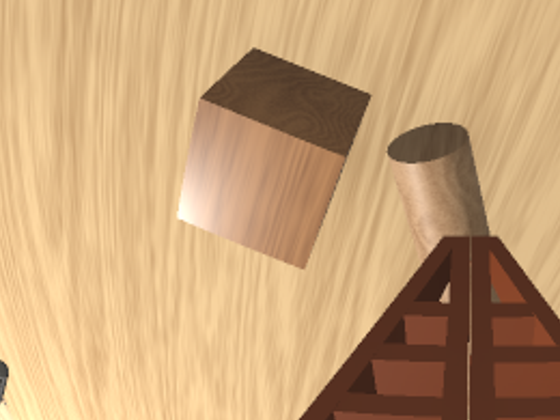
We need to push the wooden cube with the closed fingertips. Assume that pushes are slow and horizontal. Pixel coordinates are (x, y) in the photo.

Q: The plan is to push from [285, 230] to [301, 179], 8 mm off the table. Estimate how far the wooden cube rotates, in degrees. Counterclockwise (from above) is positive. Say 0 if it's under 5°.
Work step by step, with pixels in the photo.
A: In the photo, it goes mostly up.
The center of mass is at [275, 154]. Projected to the push's height, it's at [287, 134].
The push's line passes right of the center of mass.
Pushing up, right of the center of mass, turns it counterclockwise.
Answer: 24
